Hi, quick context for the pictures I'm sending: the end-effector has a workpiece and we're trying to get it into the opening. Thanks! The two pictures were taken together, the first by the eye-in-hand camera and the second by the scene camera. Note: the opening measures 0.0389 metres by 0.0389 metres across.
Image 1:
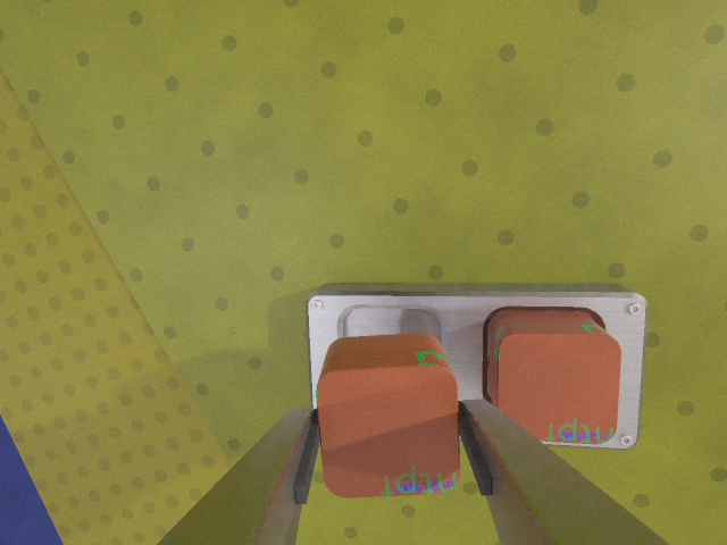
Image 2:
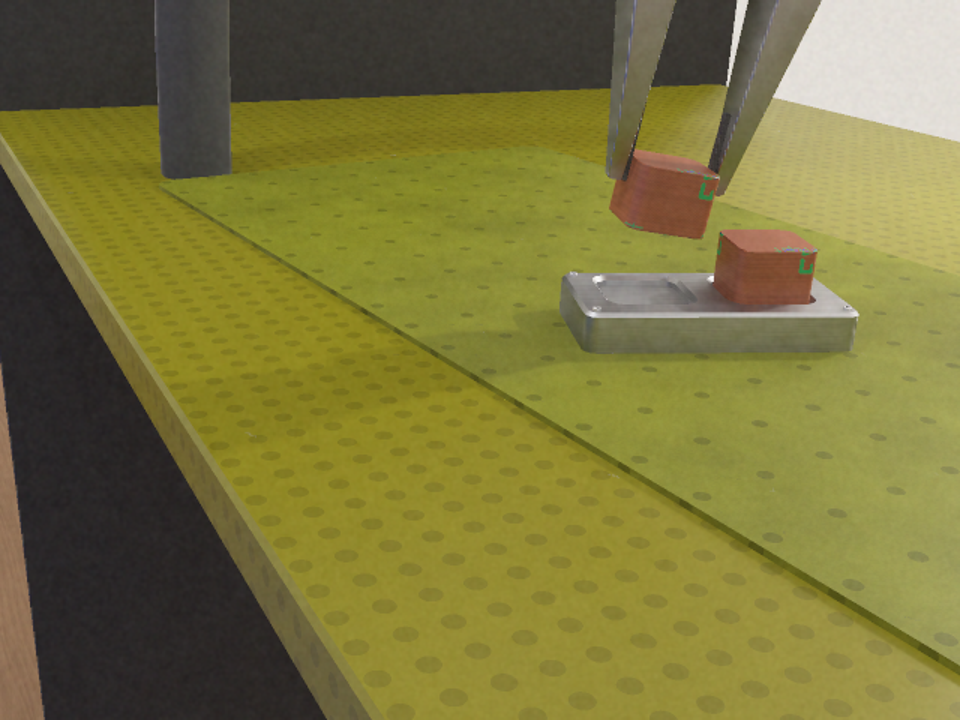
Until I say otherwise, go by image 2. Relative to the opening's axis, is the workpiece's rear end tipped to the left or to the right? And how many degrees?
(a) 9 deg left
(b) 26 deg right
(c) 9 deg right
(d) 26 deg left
c
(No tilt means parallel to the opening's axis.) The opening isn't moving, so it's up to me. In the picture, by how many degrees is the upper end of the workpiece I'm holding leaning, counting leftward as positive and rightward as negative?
-9°
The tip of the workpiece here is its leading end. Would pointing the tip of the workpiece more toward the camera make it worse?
Yes
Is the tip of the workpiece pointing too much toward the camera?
Yes
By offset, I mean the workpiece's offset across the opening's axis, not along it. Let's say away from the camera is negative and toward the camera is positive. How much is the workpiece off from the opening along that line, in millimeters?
-1.2 mm
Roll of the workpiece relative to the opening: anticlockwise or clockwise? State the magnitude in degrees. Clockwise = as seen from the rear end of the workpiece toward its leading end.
2 deg anticlockwise
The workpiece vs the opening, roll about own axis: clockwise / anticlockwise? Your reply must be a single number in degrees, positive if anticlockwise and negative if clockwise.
+2
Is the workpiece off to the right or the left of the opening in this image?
The right
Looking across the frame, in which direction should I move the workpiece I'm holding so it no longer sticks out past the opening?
To the left.
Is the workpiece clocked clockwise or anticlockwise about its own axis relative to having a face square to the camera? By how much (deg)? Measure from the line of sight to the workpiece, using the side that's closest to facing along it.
22 deg anticlockwise
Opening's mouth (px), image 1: (391, 357)
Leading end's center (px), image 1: (386, 389)
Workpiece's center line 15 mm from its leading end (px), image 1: (387, 410)
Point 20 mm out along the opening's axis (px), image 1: (384, 377)
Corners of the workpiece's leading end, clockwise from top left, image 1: (324, 337), (441, 331), (445, 438), (334, 444)
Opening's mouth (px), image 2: (644, 289)
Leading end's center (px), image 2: (655, 223)
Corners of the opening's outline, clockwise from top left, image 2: (593, 276), (672, 276), (697, 303), (613, 303)
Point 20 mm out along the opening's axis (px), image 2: (648, 247)
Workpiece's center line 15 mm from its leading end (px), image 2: (663, 191)
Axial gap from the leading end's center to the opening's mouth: 31.2 mm
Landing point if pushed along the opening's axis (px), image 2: (647, 288)
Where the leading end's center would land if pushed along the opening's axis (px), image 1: (396, 356)
